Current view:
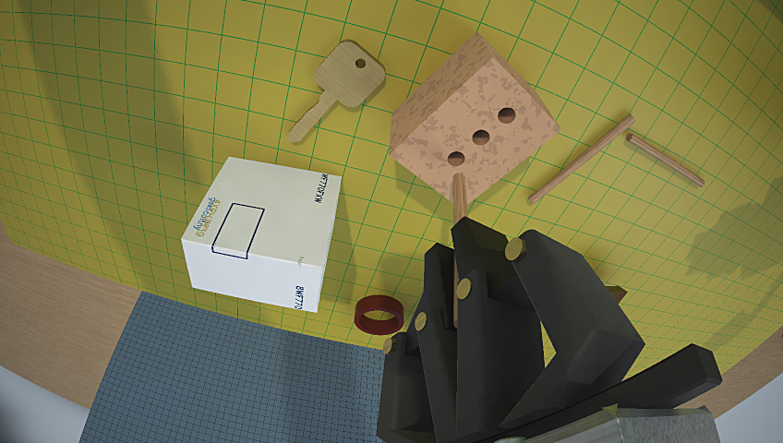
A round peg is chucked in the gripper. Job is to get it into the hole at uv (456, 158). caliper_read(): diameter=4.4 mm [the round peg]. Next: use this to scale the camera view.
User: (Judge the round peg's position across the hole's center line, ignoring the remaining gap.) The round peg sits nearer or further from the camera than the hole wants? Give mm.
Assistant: Further, 4 mm.
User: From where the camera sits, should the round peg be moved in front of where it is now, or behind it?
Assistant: in front
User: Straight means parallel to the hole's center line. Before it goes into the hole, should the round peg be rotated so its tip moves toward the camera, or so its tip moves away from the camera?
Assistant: It should be rotated so its tip moves toward the camera.
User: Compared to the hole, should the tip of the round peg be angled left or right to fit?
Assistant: Left.
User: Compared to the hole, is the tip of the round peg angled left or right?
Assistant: Right.
